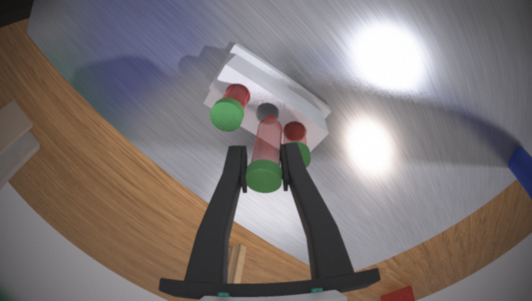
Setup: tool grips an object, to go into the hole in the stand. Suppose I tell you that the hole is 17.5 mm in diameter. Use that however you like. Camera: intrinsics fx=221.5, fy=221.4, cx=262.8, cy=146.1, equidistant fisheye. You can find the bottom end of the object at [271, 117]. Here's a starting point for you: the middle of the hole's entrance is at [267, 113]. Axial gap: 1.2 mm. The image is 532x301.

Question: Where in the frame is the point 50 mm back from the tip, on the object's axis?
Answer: [265, 163]
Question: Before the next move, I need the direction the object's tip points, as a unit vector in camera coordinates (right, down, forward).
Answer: [0.10, -0.64, 0.76]
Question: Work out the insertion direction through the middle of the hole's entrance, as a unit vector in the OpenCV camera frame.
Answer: [0.10, -0.57, 0.81]
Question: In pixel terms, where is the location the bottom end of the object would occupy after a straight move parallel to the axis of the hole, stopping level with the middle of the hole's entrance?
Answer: [271, 116]
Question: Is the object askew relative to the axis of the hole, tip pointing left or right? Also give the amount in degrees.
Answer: Left, 1 deg
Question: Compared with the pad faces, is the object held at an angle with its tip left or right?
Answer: Right
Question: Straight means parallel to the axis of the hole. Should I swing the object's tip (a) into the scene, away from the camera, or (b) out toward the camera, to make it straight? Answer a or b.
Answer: a
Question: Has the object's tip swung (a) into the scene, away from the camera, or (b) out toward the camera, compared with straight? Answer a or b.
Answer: b
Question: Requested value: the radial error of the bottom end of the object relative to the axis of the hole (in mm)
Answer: 4.0 mm
